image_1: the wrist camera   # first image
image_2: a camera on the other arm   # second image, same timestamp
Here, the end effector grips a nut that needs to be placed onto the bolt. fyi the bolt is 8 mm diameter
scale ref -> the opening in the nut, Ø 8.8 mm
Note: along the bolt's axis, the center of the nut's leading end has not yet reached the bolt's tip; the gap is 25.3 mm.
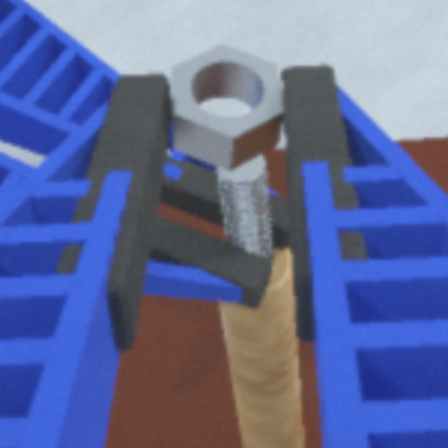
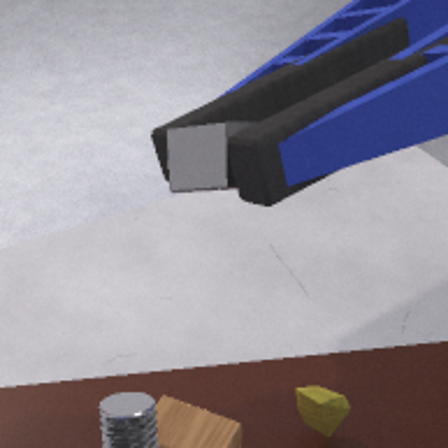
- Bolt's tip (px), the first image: (241, 163)
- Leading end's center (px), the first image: (224, 124)
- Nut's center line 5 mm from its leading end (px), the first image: (226, 98)
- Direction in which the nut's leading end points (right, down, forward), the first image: [-0.09, 0.71, 0.70]
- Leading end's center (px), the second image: (222, 189)
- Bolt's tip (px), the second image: (127, 403)
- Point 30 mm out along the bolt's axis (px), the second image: (102, 163)
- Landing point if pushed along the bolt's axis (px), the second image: (225, 378)
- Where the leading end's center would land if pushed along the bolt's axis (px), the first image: (239, 245)
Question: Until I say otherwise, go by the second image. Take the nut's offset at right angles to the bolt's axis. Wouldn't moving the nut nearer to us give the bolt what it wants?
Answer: Yes
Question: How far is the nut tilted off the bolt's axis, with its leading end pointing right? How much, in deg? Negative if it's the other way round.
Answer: 0
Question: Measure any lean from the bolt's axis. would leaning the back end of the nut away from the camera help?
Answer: no
